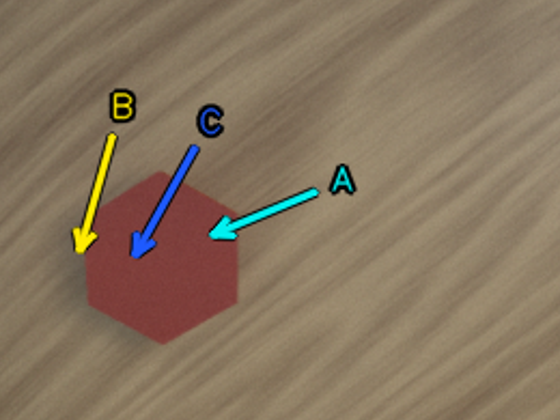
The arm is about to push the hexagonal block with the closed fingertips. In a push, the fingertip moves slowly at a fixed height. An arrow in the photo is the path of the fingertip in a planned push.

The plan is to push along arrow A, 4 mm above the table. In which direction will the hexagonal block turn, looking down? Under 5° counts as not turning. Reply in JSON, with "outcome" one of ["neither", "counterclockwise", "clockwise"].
{"outcome": "neither"}
